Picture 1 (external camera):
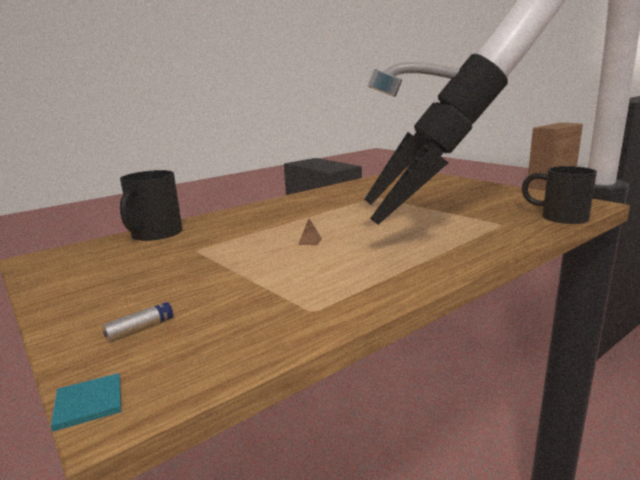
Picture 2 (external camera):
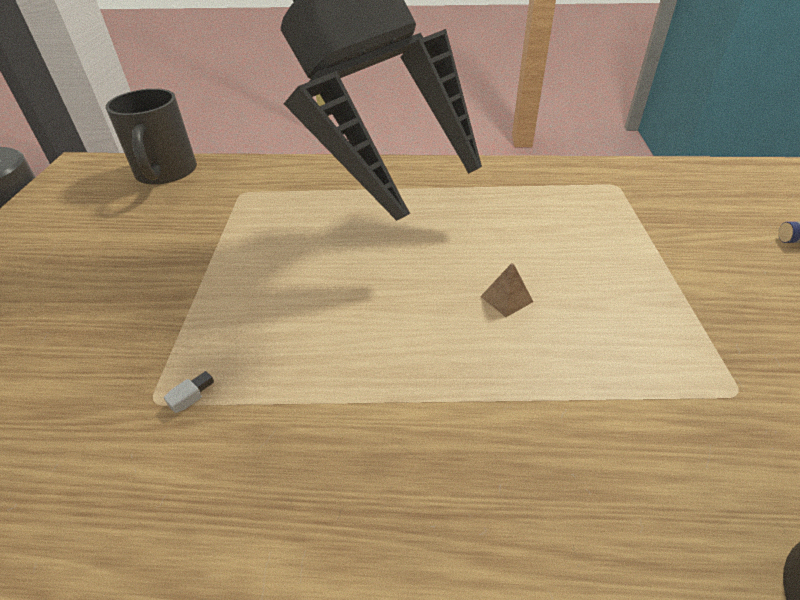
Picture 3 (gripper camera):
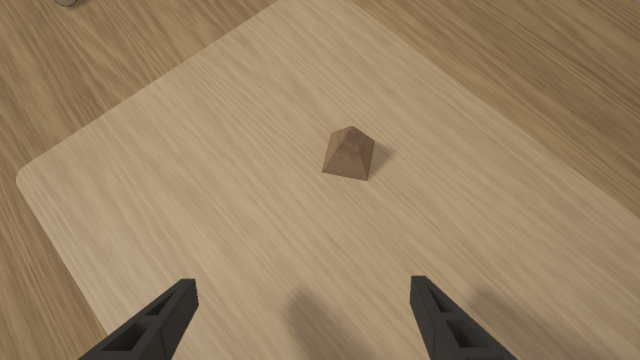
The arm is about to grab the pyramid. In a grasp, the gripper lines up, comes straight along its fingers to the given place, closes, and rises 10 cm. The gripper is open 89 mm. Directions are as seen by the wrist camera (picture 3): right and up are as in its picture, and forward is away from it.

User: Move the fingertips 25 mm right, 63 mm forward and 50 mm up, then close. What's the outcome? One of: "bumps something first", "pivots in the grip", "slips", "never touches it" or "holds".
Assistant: never touches it
